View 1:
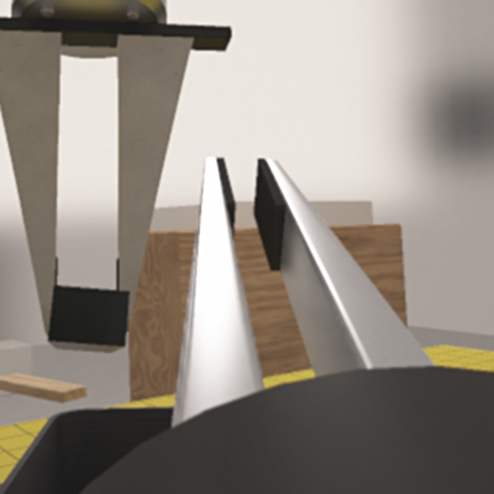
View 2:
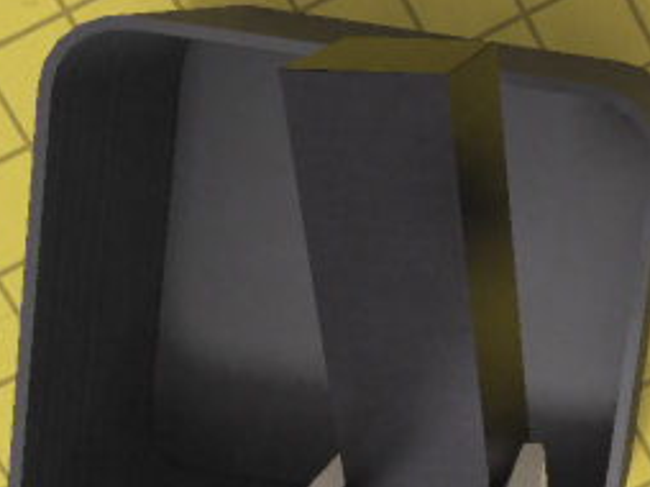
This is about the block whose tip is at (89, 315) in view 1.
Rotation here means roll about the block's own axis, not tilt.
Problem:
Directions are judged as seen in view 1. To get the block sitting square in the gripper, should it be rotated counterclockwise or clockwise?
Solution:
counterclockwise

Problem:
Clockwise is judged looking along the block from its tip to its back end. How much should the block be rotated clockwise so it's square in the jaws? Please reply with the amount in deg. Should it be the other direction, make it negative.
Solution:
-5
